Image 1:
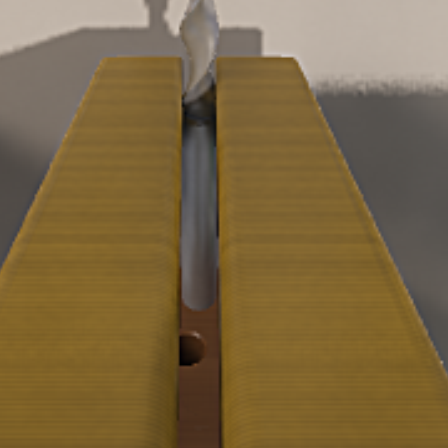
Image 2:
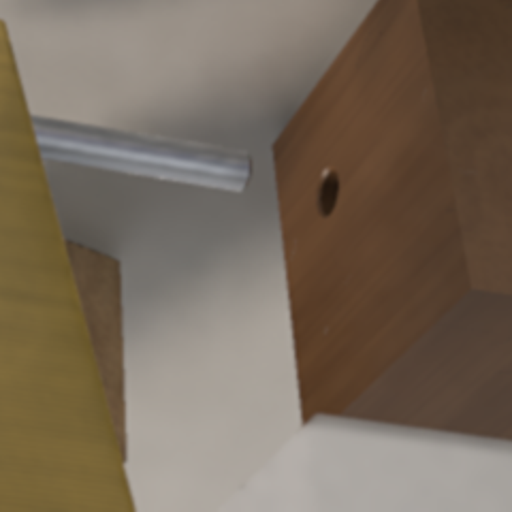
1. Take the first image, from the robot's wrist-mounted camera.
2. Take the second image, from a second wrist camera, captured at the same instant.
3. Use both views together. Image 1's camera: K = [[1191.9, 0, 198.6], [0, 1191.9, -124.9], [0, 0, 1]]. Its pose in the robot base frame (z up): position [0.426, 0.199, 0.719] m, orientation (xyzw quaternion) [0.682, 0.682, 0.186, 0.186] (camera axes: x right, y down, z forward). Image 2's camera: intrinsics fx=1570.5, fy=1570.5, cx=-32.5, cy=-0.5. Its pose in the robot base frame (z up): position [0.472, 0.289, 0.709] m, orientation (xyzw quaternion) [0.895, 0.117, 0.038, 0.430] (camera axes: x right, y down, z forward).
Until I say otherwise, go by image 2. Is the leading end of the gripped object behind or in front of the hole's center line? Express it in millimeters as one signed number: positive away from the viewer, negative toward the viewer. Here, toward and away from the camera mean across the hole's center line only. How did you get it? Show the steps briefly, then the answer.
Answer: Image 2: leading end at [245, 171], hole at [327, 192]
Image 1: leading end at [199, 298], hole at [186, 348]
Let g be the gap along the axis, d the offset away from image 2's camera, and s the offset downward in image 2
s ≈ -0.5 mm
In image 2 it looks 6.0 mm out along the axis: 0.92 g + 0.4 d = 6.0
In image 1 it looks 1.2 mm across the axis (right is positive): -0.81 d - 0.58 s = 1.2
Solving: g = 7.0 mm, d = -1.1 mm
=> -1.1
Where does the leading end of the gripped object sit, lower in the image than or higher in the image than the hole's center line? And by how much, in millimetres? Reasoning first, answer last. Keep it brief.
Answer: Leading end at [245, 171], hole at [327, 192]
Gap along the axis ≈ 7.1 mm
Pushed straight in, it lands at [334, 186]
Its miss has a component of 6.6 px toward the top of the picture
Scale that way ≈ 13.39 px/mm
Offset = 6.6 / 13.39 = 0.5 mm
=> 0.5 mm higher
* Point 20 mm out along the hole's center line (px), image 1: [185, 193]
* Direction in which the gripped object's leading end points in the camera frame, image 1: [0.00, 0.86, 0.51]
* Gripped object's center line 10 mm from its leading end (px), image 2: [116, 150]
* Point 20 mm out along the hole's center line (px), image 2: [72, 149]
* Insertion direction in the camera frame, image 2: [0.97, 0.18, 0.17]
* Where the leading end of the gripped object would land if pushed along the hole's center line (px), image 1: [199, 350]
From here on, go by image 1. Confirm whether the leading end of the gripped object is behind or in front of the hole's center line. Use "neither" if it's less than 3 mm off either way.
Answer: neither
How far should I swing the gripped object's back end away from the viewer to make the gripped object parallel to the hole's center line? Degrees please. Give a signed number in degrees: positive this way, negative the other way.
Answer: 0
